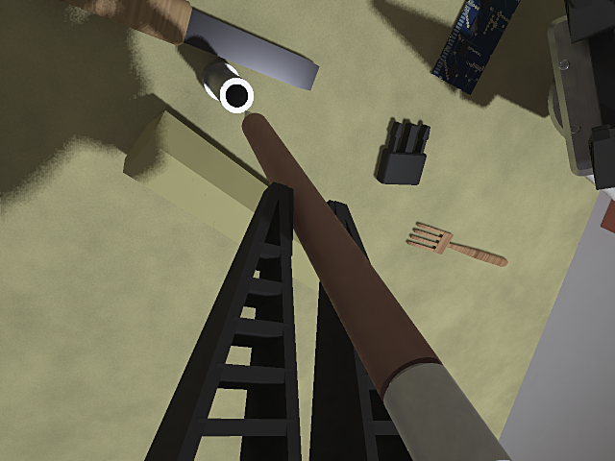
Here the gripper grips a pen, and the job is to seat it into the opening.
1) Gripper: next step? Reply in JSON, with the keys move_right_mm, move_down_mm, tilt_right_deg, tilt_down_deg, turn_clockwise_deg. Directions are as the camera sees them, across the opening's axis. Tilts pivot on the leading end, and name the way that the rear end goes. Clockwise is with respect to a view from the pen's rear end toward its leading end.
{"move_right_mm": 0.5, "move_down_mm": -2.5, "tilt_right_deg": 2, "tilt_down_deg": -4, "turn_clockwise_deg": 0}
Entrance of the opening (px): [236, 95]
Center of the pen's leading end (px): [246, 111]
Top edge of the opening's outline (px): [235, 83]
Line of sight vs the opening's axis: 14°
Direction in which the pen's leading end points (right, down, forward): [-0.29, -0.51, 0.81]
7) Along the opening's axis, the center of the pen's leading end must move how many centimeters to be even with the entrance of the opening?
Can't tell exactly from nearly end-on: about 0.9 to 2.9 cm. A look from the side would settle it.
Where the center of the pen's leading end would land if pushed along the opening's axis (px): [236, 101]
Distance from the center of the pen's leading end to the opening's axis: 0.3 cm
